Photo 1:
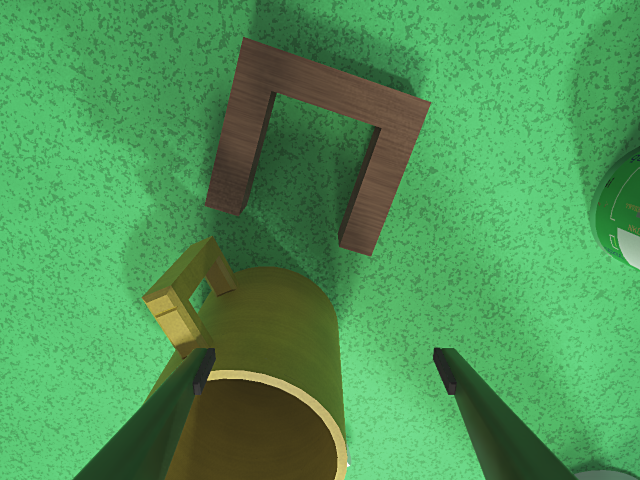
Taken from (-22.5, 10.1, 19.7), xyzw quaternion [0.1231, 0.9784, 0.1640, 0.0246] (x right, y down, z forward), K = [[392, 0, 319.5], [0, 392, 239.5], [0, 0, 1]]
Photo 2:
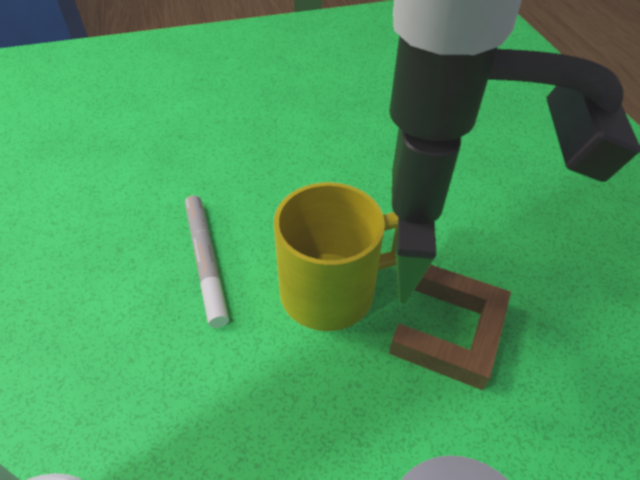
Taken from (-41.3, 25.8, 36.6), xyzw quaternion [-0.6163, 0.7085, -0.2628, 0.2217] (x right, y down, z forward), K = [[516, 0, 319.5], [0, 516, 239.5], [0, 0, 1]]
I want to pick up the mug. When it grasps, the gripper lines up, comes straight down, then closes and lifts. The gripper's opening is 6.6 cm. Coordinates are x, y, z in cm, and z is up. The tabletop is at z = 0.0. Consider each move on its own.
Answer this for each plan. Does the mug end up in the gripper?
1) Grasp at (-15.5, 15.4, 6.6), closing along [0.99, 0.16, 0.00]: Yes.
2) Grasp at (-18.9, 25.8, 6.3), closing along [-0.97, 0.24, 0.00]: No.
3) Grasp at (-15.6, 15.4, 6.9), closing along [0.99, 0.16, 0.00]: Yes.
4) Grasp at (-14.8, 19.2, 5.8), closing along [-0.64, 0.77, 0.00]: Yes.
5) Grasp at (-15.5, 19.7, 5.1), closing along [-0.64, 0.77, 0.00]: Yes.
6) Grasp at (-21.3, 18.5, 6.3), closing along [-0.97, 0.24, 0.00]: No.
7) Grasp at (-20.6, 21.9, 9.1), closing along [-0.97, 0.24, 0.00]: No.
